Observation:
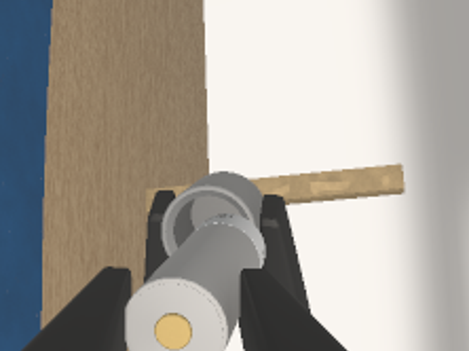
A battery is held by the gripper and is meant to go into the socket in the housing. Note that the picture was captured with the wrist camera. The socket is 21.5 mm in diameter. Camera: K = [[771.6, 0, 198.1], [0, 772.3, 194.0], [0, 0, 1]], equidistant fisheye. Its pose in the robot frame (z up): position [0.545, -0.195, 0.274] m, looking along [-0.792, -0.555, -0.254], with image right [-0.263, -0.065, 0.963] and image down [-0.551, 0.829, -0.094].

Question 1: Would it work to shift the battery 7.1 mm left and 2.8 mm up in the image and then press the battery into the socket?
Yes. It's already straight, so go ahead.
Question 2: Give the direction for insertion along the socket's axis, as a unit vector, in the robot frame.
[-0.73, -0.68, -0.06]
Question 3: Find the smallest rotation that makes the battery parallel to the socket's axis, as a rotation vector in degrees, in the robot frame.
[0, 0, 0]
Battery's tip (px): (228, 250)
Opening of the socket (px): (208, 233)
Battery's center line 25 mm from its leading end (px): (213, 272)
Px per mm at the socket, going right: 3.4
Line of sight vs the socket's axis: 15°
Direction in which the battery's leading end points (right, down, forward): [0.19, -0.15, 0.97]
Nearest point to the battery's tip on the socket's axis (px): (203, 239)
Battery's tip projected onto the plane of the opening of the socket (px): (232, 243)
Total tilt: 0°
